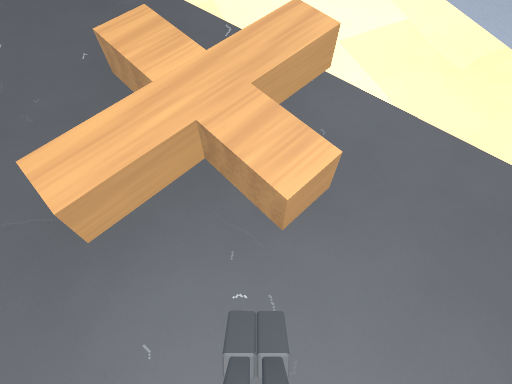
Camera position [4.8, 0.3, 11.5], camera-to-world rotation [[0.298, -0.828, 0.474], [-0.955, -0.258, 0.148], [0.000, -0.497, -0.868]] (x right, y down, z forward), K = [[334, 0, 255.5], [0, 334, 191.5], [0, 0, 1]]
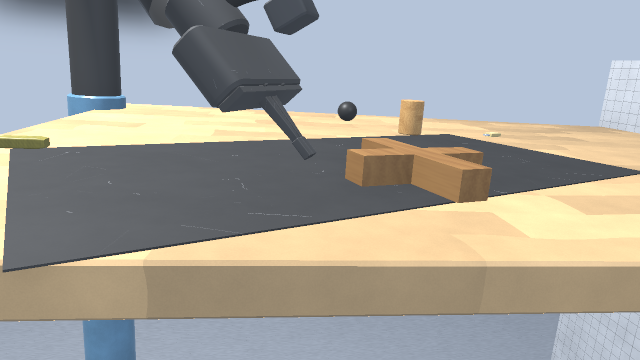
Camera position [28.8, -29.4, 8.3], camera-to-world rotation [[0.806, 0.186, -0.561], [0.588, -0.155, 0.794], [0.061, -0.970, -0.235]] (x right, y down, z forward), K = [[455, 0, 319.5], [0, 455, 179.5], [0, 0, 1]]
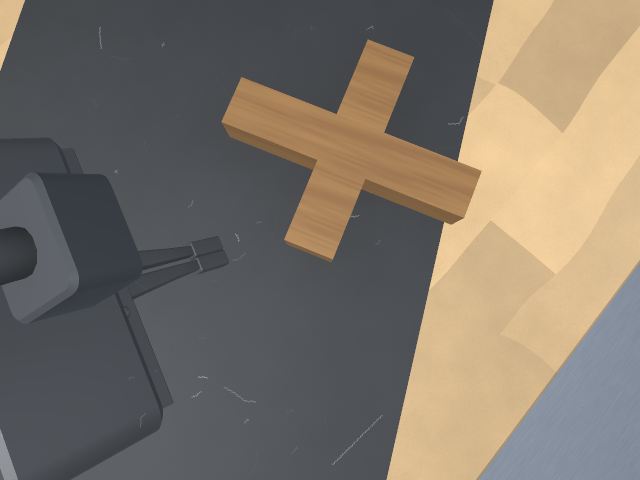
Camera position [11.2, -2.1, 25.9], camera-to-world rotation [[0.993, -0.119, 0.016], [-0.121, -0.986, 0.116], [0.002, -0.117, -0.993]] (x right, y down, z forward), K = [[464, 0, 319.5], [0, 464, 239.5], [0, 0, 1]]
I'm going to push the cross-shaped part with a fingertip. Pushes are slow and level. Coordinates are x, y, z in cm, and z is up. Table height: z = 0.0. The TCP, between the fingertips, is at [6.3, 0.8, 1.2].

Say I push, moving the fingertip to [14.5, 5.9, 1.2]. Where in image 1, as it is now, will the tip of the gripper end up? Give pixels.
[199, 89]

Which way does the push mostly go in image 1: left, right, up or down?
up

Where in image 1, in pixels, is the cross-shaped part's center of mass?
[205, 104]

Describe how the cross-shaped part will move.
It slides along with almost no turn.
